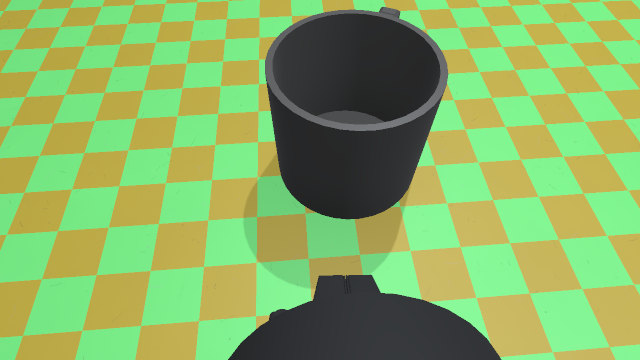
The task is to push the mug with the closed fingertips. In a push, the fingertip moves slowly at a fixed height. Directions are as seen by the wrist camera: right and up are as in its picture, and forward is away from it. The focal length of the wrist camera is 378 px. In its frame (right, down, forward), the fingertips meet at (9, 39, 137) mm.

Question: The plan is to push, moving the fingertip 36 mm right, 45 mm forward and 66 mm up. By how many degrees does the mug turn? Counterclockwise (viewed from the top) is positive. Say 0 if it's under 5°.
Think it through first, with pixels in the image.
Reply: The push goes from (345, 286) to (413, 122).
In the image, it goes mostly up.
The center of mass is at (352, 119). Projected to the push's height, it's at (356, 84).
The push's line passes right of the center of mass.
Pushing up, right of the center of mass, turns it counterclockwise.
Answer: 16

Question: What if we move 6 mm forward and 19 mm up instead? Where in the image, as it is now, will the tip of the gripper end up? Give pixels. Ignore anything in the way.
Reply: (344, 231)

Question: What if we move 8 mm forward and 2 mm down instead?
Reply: (343, 284)
